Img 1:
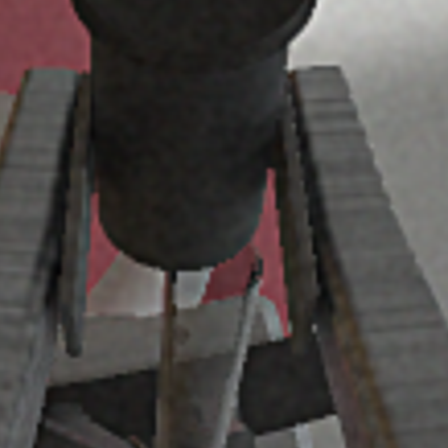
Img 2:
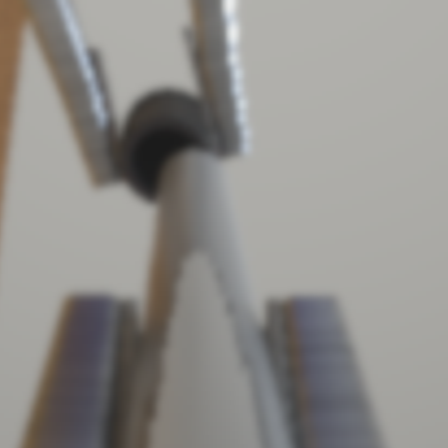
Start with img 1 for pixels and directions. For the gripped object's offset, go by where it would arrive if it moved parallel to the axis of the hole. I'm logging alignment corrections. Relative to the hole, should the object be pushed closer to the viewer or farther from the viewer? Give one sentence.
It should be pushed closer to the viewer.
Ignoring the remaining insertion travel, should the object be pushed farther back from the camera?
No.
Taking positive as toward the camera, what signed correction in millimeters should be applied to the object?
+2.3 mm
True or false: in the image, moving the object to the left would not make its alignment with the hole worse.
True
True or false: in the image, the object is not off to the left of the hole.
True
